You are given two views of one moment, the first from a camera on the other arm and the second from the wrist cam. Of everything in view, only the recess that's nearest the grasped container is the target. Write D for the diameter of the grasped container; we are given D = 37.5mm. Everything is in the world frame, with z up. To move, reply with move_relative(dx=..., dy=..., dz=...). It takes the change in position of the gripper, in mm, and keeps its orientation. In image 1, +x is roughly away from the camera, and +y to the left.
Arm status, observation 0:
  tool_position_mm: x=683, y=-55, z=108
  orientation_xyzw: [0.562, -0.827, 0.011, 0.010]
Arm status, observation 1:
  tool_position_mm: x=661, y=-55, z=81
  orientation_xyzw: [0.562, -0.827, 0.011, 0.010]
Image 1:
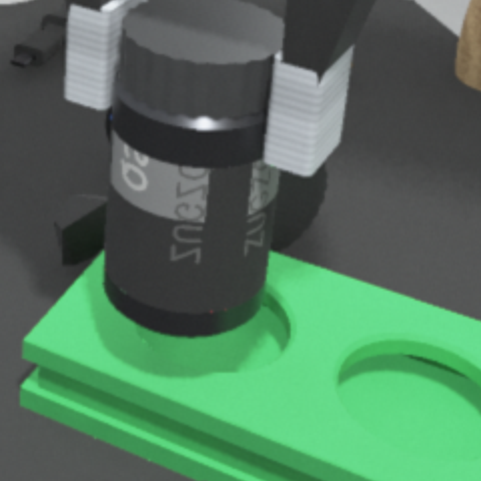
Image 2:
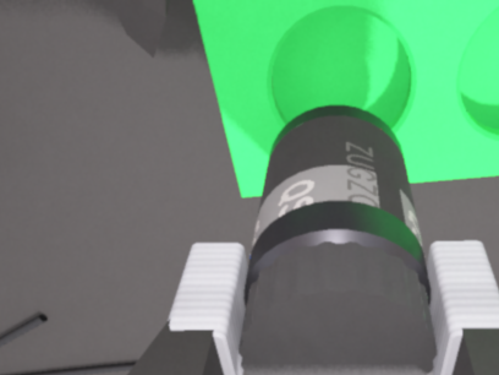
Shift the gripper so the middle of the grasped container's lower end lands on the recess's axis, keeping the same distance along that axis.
move_relative(dx=13, dy=-8, dz=0)

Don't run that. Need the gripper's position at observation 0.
x=683, y=-55, z=108

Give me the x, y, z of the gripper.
x=661, y=-55, z=81

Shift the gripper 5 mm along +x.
move_relative(dx=5, dy=0, dz=0)

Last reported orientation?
[0.562, -0.827, 0.011, 0.010]
